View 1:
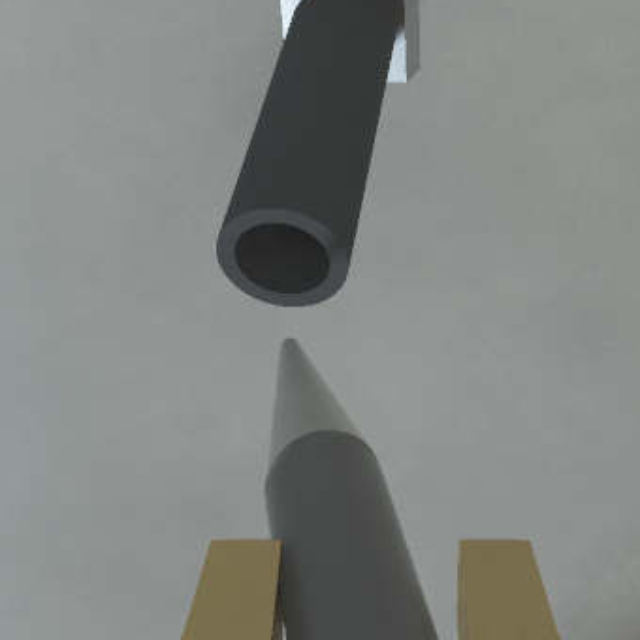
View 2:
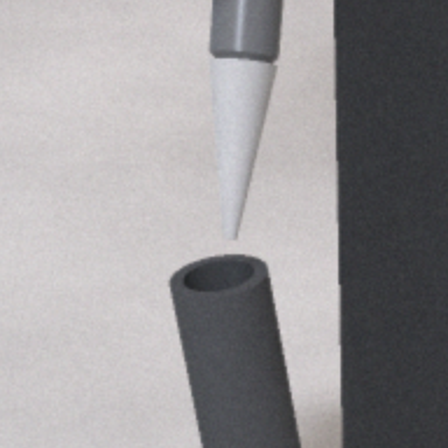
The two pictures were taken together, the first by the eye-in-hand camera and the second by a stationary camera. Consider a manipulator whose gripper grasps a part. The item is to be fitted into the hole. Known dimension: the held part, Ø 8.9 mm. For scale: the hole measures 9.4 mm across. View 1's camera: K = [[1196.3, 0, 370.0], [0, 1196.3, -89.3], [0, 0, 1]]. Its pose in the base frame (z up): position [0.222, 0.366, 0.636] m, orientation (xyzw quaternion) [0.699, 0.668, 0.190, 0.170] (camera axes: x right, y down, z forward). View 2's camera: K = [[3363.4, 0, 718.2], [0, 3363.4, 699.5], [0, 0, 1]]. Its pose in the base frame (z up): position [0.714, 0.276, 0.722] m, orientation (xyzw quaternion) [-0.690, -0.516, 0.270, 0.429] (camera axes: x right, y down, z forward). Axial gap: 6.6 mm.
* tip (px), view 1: (289, 347)
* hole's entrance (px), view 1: (281, 259)
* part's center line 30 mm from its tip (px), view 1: (338, 548)
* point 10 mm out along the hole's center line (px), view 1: (259, 342)
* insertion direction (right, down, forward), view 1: [0.14, -0.49, 0.86]
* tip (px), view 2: (229, 239)
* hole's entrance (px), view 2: (218, 275)
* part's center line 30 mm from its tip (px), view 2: (247, 4)
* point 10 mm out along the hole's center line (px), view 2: (205, 205)
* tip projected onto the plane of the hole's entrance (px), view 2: (238, 285)
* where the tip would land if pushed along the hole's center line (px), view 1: (302, 293)
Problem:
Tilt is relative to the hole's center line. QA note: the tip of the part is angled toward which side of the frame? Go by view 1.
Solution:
Left
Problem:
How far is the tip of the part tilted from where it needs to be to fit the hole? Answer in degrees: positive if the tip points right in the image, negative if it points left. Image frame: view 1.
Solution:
-12°
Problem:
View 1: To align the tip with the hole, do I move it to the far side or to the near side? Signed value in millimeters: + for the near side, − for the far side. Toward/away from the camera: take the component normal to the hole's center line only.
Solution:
3.9
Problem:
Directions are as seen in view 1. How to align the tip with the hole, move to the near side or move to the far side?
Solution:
near side
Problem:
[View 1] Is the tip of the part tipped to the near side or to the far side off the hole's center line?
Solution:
far side
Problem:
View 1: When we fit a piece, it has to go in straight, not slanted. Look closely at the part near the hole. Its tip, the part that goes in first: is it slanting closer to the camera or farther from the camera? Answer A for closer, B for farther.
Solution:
B
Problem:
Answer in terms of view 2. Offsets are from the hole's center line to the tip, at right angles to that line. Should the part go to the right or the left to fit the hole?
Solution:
It should go to the left.
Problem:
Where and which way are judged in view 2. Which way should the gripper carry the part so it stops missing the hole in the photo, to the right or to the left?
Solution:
It should carry it to the left.
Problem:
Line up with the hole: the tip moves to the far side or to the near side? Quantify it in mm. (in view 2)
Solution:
far side, 4.2 mm
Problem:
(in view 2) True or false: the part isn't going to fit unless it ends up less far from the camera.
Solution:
False
